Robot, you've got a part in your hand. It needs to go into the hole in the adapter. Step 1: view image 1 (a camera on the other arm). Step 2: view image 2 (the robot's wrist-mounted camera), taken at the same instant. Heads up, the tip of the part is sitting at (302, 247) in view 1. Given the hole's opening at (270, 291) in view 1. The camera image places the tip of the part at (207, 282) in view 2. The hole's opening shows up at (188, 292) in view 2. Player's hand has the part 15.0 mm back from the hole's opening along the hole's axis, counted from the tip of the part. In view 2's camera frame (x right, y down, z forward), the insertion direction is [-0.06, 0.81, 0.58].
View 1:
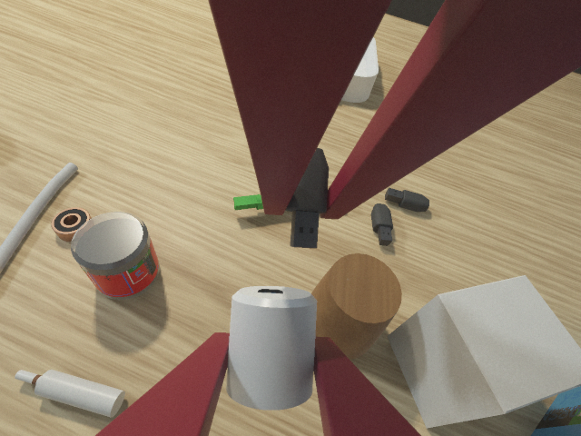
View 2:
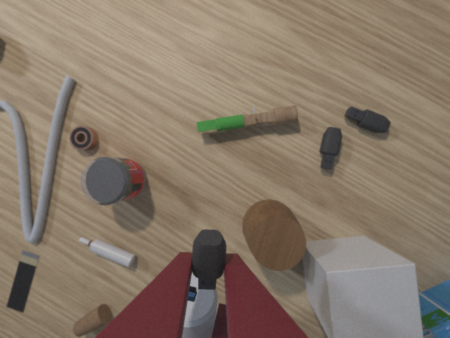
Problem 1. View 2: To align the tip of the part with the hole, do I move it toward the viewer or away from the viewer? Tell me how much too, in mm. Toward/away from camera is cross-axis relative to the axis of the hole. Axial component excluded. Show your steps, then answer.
View 2: tip at (207, 282), hole at (188, 292)
View 1: tip at (302, 247), hole at (270, 291)
Let g be the gap along the axis, d the offset away from view 2's camera, and s the offset to the right in view 2
s ≈ 9.0 mm
In view 2 it looks 3.6 mm out along the axis: 0.47 g + 0.88 d - 0.06 s = 3.6
In view 1 it looks 14.7 mm out along the axis: 0.99 g + 0.16 d + 0.05 s = 14.7
Solving: g = 14.9 mm, d = -3.3 mm
Answer: 3.3 mm away
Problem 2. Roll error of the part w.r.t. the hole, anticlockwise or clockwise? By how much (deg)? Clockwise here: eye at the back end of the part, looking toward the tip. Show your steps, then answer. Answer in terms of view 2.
Across its tip, its midline runs from (198, 282) to (215, 282)
Matched to the hole, that would run from (199, 280) to (215, 284)
So it's rolled about 13° anticlockwise
Answer: 13° anticlockwise
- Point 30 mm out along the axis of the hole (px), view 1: (275, 201)
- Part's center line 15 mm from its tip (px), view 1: (305, 202)
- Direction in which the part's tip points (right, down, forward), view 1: [-0.07, 1.00, -0.05]
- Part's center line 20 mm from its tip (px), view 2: (208, 256)
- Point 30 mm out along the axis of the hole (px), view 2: (187, 257)
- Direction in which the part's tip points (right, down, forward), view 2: [-0.08, 0.81, 0.58]
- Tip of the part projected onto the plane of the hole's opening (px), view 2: (206, 298)
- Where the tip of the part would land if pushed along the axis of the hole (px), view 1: (299, 292)
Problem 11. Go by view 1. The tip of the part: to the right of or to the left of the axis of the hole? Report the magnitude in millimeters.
9.6 mm right
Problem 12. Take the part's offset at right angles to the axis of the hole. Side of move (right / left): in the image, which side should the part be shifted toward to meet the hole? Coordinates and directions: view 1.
Left
